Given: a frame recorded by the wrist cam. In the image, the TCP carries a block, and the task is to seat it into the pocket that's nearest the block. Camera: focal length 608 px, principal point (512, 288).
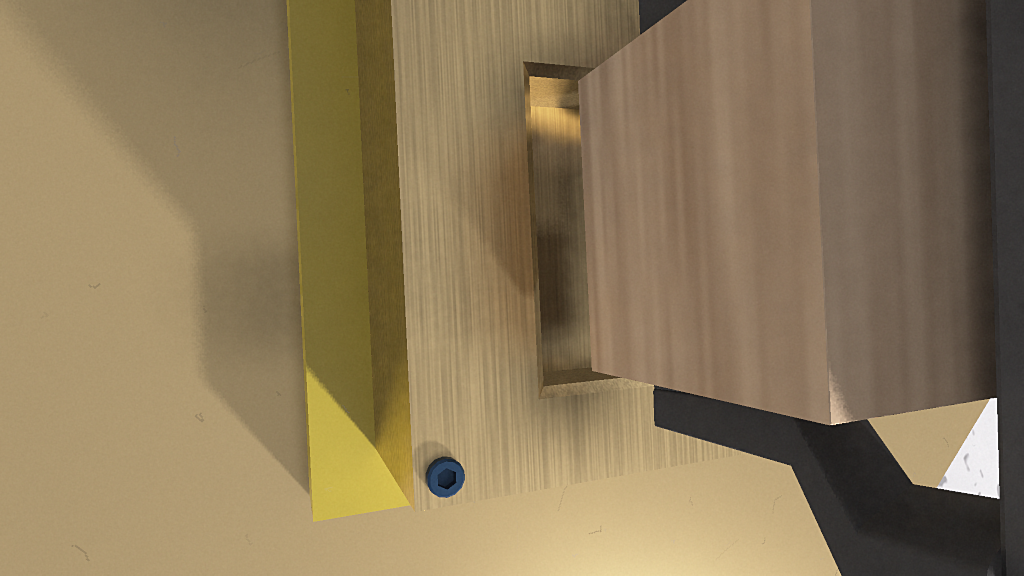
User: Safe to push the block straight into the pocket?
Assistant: Yes. It's lined up and straight, so guide it straight in.
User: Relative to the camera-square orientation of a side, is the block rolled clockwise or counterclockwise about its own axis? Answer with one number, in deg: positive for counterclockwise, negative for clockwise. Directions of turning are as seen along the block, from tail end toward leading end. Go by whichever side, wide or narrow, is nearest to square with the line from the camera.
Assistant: -9
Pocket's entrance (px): (622, 229)
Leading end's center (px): (650, 225)
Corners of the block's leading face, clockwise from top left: (577, 81), (705, 92), (718, 357), (591, 370)
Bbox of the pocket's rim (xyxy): [533, 72, 702, 387]
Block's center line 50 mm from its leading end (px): (904, 174)
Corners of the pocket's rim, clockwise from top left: (533, 72), (688, 86), (702, 370), (547, 387)
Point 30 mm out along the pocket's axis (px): (724, 208)
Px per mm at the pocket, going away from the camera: 4.3
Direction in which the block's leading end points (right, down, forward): [-0.35, 0.02, 0.94]
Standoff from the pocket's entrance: 7.9 mm
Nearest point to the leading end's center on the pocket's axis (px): (643, 224)
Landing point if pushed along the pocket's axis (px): (628, 229)
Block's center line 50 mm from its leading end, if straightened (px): (904, 175)
